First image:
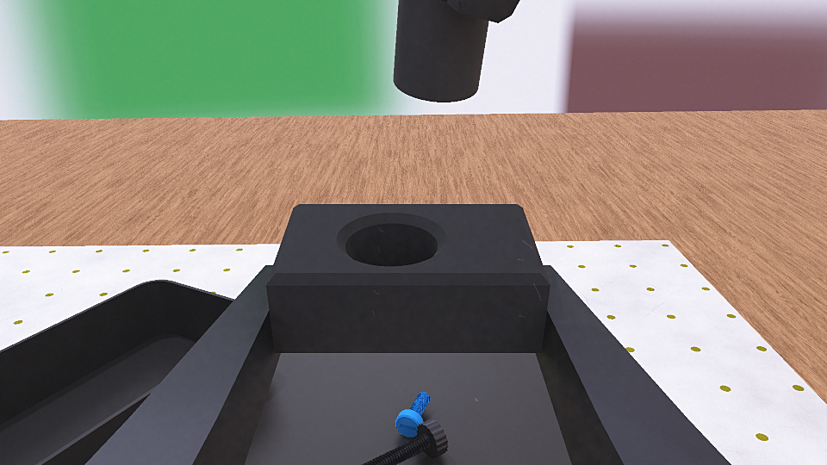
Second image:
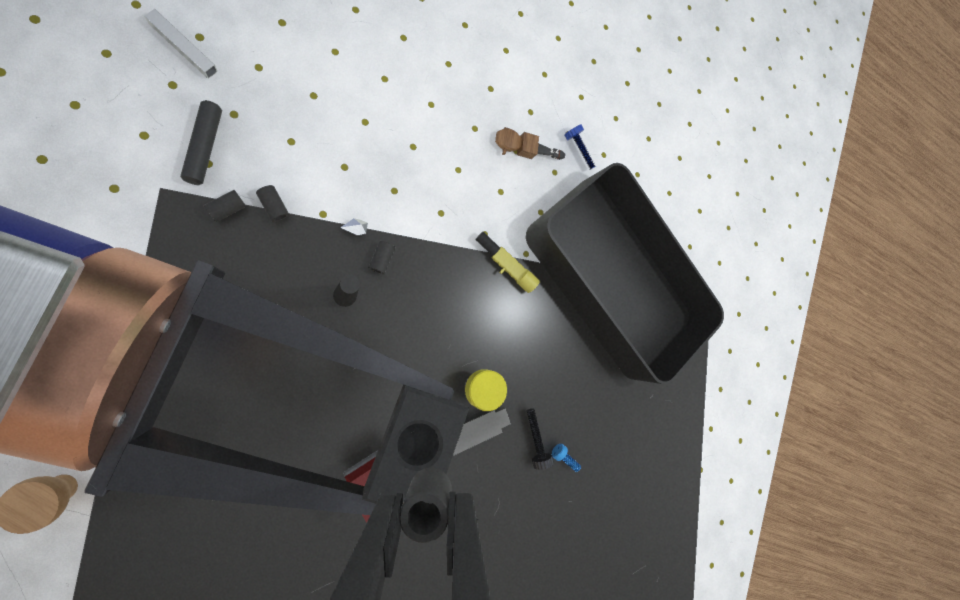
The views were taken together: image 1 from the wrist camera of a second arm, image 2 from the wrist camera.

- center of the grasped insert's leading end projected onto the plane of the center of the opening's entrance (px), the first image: [432, 224]
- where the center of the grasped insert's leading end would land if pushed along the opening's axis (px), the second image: [423, 467]

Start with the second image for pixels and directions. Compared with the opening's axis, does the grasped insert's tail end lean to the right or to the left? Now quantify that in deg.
left, 10.6°

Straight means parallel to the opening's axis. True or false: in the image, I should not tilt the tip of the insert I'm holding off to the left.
False

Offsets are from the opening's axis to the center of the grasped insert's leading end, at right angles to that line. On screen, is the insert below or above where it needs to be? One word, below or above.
below

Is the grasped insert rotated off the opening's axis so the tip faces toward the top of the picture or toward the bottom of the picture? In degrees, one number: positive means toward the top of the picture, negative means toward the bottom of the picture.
0.9
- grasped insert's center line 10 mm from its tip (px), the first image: [442, 25]
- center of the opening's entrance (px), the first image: [391, 237]
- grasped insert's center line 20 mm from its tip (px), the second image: [425, 511]
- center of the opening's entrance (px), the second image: [418, 445]
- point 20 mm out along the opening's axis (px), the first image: [390, 134]
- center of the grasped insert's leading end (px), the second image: [430, 489]
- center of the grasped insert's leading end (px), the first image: [435, 82]
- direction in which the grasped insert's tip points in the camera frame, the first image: [-0.08, 0.78, 0.62]

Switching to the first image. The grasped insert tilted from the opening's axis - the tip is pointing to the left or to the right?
left
